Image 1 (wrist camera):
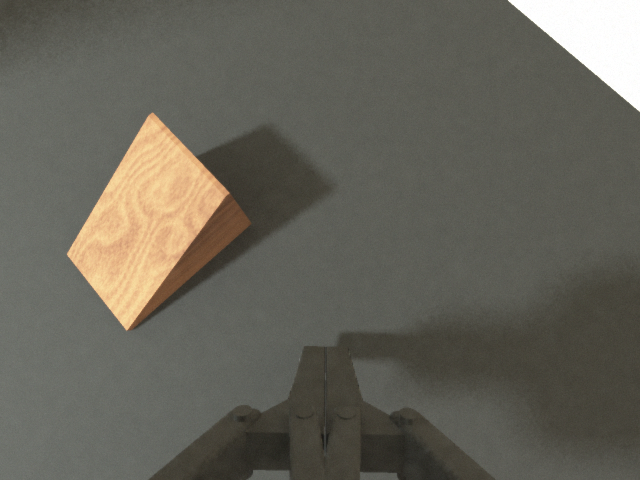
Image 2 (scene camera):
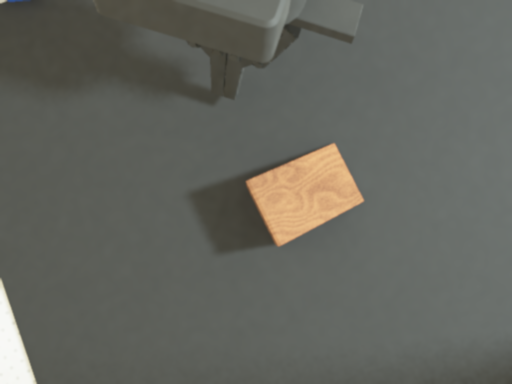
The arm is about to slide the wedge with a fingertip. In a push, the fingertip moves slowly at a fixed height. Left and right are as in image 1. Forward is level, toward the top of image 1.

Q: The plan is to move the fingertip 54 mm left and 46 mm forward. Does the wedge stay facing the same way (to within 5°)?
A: Yes.
